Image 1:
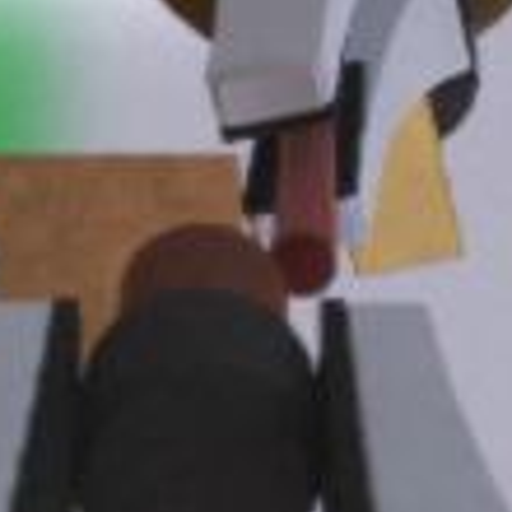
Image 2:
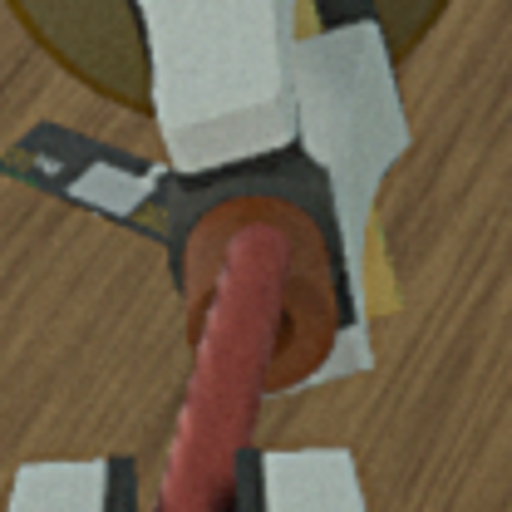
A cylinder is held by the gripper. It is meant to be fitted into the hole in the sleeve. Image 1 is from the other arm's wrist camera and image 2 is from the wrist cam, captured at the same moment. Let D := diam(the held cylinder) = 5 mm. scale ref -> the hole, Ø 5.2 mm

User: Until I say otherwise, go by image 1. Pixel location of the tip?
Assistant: (302, 265)
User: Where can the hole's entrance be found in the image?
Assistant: (203, 297)
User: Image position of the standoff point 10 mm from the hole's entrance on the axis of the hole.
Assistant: (205, 238)
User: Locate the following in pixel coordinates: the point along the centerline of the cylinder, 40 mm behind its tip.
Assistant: (308, 137)
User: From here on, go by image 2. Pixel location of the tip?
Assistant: (260, 254)
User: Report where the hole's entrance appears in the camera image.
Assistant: (262, 331)
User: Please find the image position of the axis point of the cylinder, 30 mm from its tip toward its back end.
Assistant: (208, 461)
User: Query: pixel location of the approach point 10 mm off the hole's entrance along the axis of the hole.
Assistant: (268, 395)
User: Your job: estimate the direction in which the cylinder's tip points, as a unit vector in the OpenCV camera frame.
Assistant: [0.12, -0.44, 0.89]
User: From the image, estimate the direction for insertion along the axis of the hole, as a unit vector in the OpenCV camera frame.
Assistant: [-0.03, -0.45, 0.89]
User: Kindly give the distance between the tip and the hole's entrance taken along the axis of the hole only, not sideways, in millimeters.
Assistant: 1.3 mm
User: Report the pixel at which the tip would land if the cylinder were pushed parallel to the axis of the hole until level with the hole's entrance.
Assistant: (259, 247)
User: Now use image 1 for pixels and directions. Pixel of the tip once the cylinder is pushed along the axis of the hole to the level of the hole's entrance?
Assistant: (303, 273)
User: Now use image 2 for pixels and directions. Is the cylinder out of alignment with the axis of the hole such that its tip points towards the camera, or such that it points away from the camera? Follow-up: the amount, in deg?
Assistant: Away, 1 deg
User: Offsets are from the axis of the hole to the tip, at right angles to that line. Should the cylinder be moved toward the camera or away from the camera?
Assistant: away from the camera
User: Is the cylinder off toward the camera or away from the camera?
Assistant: toward the camera
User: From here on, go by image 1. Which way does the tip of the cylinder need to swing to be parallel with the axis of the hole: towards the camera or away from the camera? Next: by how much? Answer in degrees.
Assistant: Away, 8 deg
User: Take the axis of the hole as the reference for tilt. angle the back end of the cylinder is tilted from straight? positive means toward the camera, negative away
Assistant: -8°
